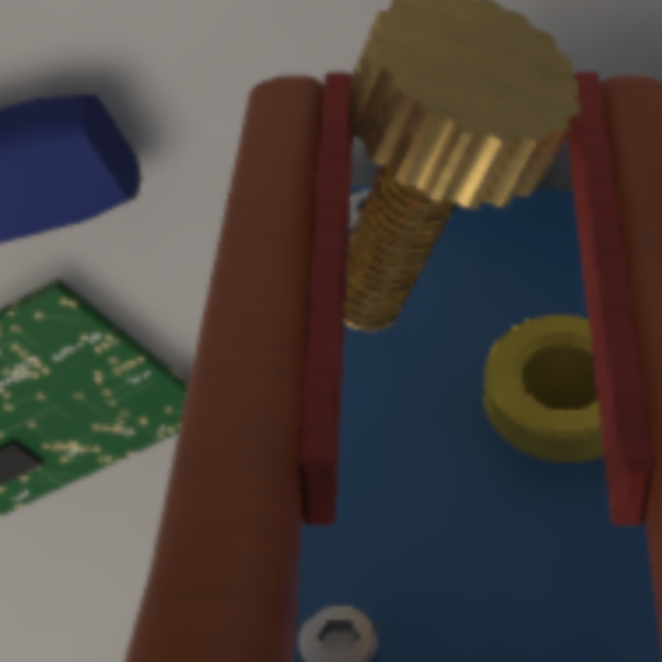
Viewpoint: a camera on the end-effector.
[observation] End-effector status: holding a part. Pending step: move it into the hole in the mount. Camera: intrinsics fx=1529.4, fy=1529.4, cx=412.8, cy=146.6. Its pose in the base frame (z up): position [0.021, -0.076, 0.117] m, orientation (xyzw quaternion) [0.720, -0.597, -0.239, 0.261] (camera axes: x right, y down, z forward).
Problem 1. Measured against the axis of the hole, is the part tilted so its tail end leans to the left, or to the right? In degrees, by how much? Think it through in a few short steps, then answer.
Leading end at [362, 301]
20 mm back along its center line: [455, 110]
If it were straight, that would be at [355, 92]
The difference has a component of 100.2 px to the right
At about 15.2 px/mm, that's 100.2 / 15.2 = 6.6 mm
Its tail end leans asin(6.6 / 20) = 19° that way, so its leading end points to the left
Answer: 19° right

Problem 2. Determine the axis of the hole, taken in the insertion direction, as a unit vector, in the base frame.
[-0.98, -0.17, 0.00]

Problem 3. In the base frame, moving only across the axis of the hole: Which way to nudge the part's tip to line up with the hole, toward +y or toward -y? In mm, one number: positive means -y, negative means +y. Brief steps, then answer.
Move to the right ≈ 16.3 mm, along [0.17, -0.98, 0.02]
Move away from the viewer ≈ 8.5 mm, along [0.00, -0.02, -1.00]
y: 16.3 × -0.98 + 8.5 × -0.02 = -16.1 mm
Answer: 16.1

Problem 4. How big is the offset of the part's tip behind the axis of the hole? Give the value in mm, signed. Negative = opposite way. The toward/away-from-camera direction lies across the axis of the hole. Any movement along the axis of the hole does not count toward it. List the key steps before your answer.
Leading end at [362, 301], hole at [565, 371]
Gap along the axis ≈ 16.9 mm
Pushed straight in, it lands at [366, 442]
Its miss has a component of 79.9 px toward the viewer
Scale that way ≈ 9.45 px/mm
Offset = 79.9 / 9.45 = 8.5 mm
Answer: -8.5

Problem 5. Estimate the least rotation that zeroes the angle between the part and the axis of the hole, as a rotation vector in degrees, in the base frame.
[0, 1, 19]

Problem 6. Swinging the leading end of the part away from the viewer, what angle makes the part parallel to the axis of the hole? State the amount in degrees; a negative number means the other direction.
0
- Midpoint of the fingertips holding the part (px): [460, 100]
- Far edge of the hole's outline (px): [564, 338]
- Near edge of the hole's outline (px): [565, 404]
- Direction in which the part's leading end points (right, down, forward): [-0.33, 0.69, 0.64]
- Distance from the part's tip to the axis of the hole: 18.4 mm
